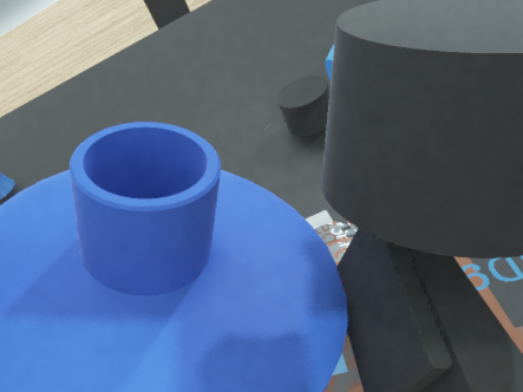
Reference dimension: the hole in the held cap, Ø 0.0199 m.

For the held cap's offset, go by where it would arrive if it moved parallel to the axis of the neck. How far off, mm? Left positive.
-32 mm
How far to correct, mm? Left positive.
32 mm
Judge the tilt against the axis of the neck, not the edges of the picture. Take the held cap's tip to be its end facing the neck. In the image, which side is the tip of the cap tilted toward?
Right
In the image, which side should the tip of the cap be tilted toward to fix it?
Left
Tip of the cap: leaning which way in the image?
Right
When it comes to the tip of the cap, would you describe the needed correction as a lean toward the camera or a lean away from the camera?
Away
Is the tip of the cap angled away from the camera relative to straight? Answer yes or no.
no
